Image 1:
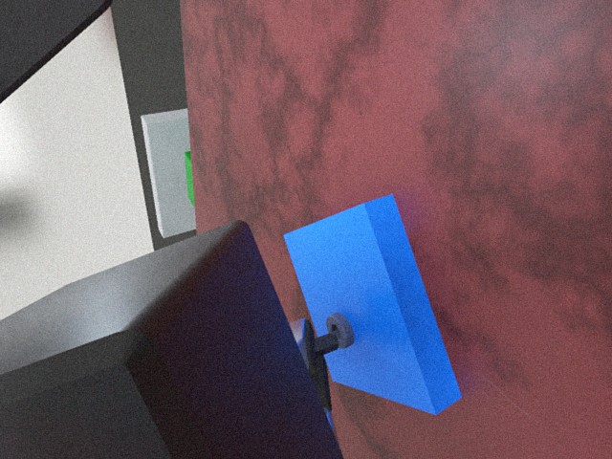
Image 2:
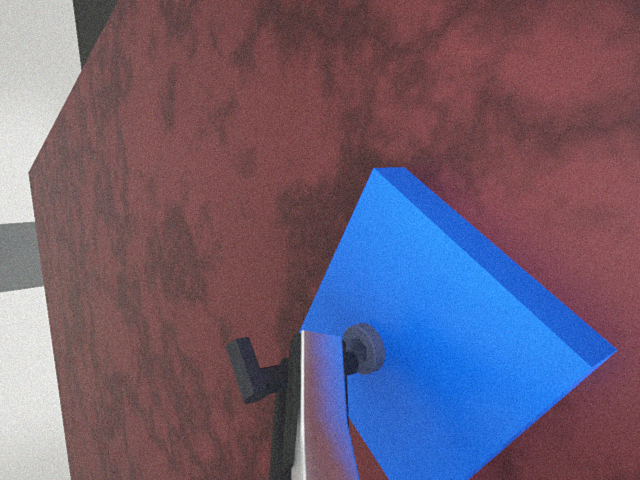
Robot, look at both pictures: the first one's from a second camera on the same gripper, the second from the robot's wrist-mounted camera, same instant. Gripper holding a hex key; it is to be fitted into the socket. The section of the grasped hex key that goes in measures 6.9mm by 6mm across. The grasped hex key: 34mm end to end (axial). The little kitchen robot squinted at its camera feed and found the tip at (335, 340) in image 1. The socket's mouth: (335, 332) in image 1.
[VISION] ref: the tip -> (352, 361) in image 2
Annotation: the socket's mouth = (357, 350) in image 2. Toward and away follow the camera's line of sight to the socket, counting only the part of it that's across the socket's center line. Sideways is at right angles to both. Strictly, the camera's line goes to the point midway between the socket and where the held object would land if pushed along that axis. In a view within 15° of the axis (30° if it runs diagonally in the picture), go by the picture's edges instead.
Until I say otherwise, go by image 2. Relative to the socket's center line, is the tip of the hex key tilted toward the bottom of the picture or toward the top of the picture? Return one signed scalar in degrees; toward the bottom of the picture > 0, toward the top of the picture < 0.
6
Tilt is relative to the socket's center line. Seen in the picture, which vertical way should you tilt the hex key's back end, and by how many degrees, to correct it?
Down, 6°
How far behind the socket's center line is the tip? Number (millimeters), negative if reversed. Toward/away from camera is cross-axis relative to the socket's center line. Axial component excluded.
1
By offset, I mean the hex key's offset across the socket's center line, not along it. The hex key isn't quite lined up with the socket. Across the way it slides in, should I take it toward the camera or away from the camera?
toward
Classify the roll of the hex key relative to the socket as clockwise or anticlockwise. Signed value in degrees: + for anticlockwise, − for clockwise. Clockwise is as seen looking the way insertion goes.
-8
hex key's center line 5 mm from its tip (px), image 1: (323, 344)
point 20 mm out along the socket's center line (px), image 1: (291, 353)
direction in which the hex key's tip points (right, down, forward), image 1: [0.90, -0.23, 0.37]
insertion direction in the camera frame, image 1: [0.85, -0.29, 0.45]
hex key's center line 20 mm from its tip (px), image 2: (291, 375)
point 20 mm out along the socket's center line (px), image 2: (299, 370)
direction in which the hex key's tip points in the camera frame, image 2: [0.82, -0.01, 0.58]
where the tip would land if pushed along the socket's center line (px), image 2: (357, 359)
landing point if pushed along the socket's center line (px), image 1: (339, 338)
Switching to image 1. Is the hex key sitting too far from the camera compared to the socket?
No
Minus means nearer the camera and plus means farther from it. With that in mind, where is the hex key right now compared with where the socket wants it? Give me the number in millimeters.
-1 mm
